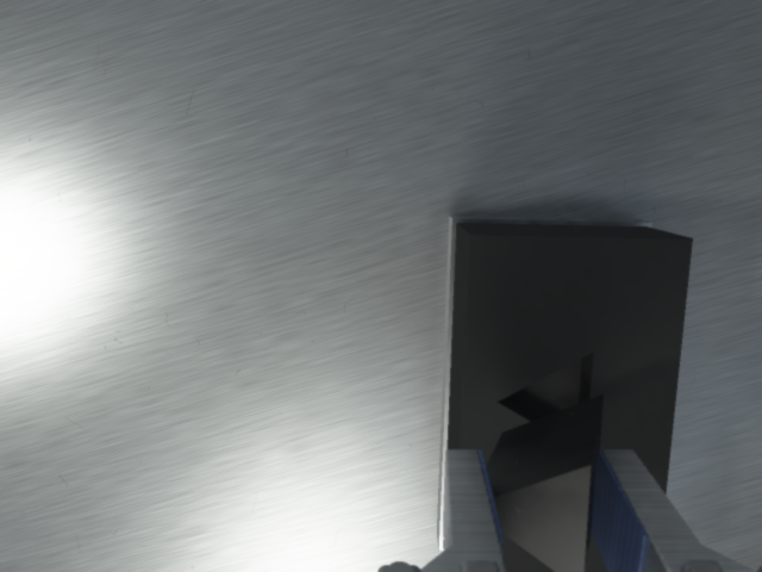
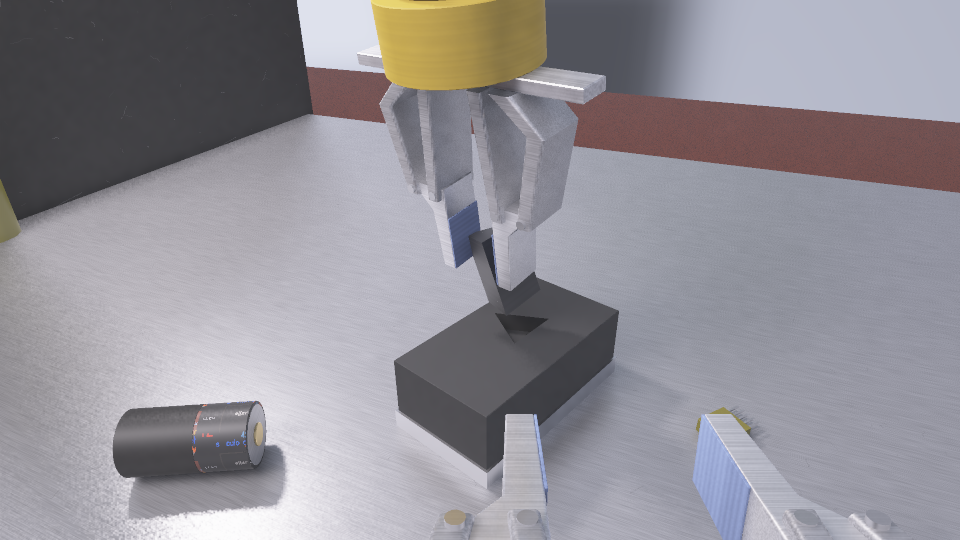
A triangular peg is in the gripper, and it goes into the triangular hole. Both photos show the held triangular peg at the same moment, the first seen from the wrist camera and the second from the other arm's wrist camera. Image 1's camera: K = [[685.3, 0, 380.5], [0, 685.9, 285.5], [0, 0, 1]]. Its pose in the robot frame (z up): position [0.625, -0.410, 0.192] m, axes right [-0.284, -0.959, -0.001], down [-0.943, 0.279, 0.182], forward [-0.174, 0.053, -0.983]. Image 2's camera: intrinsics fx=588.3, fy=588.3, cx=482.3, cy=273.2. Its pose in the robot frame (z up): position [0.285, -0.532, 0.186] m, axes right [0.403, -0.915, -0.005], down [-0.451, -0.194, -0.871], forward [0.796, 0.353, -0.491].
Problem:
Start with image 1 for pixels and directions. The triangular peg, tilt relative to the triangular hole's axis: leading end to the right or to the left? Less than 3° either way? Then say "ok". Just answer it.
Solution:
Right

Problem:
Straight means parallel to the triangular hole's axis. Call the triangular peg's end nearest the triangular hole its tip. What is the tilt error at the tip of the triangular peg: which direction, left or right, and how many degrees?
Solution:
Right, 21.0°

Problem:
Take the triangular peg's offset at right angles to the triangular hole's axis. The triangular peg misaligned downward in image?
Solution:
Yes

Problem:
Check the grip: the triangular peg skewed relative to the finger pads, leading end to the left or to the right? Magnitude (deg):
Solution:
Right, 21.1°

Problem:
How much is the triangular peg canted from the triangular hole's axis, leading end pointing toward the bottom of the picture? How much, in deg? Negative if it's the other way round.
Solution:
-3.0

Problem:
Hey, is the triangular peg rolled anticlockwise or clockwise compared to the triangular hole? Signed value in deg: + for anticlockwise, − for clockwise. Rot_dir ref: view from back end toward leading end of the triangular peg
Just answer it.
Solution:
1.2
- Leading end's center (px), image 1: [566, 442]
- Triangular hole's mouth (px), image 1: [558, 403]
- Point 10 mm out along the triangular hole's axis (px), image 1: [567, 415]
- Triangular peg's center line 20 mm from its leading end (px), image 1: [557, 476]
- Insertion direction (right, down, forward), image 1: [0.00, -0.18, 0.98]
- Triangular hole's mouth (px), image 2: [519, 324]
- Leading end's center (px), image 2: [511, 302]
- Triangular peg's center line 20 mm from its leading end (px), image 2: [500, 268]
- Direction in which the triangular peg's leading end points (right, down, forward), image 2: [0.31, 0.90, 0.29]
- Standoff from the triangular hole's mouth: 17 mm
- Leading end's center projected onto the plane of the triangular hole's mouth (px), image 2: [511, 327]
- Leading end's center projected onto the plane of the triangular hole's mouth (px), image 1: [551, 419]

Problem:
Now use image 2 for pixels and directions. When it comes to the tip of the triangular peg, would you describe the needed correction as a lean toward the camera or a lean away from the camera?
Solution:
Away

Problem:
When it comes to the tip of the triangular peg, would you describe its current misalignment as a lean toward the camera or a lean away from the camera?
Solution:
Toward
